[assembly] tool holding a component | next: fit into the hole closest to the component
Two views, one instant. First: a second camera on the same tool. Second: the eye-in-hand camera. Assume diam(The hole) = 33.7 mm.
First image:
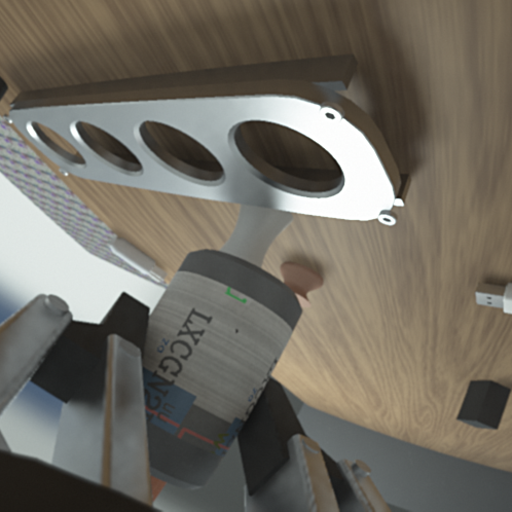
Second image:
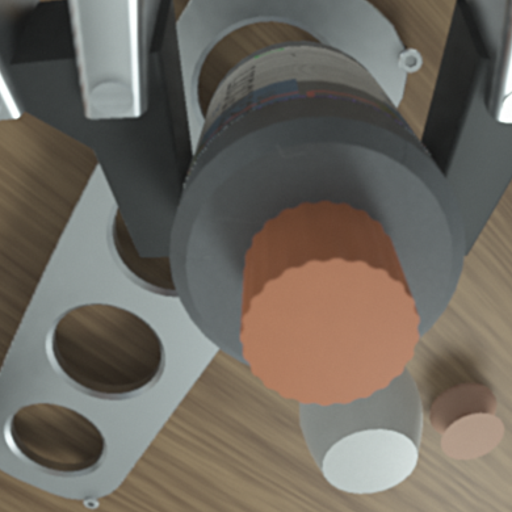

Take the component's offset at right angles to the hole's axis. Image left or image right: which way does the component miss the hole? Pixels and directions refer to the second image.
Image right

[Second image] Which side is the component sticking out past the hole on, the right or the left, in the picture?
right

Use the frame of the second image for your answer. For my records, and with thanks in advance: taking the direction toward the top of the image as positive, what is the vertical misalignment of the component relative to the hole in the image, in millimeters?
+2.5 mm

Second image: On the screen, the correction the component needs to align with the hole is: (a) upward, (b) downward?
(b) downward
